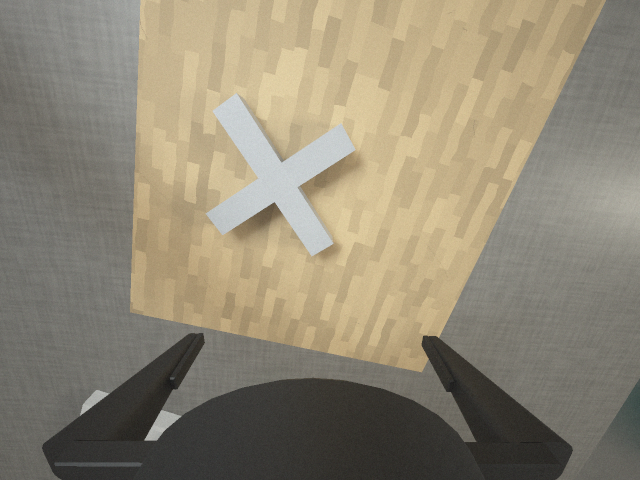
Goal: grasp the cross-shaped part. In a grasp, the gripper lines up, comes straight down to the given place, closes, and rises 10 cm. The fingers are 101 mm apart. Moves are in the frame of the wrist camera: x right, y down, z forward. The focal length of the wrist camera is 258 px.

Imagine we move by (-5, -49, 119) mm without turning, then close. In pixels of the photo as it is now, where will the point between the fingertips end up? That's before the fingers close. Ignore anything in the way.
(311, 237)

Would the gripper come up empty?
Yes.

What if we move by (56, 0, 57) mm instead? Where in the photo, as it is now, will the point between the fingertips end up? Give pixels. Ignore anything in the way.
(397, 306)

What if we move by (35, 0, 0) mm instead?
(389, 338)

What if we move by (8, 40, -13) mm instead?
(331, 447)

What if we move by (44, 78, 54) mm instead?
(381, 423)

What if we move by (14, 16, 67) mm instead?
(335, 325)

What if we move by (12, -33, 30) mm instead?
(335, 262)

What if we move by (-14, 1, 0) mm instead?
(283, 341)
